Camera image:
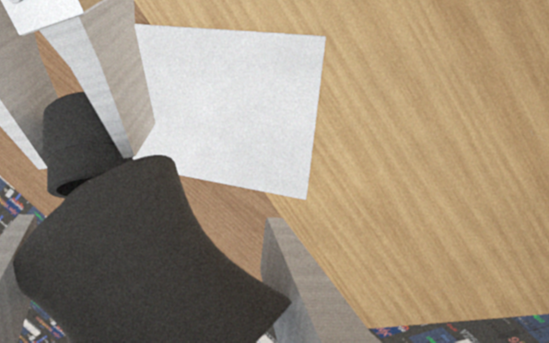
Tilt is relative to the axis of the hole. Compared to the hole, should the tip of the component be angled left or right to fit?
Right.

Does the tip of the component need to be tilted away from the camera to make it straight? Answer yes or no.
no

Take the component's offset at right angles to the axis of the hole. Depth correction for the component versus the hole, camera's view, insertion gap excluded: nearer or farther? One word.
farther

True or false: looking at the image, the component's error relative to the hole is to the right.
False

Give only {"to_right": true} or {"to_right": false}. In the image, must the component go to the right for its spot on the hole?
{"to_right": true}

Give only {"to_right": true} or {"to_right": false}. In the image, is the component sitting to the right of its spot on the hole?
{"to_right": false}
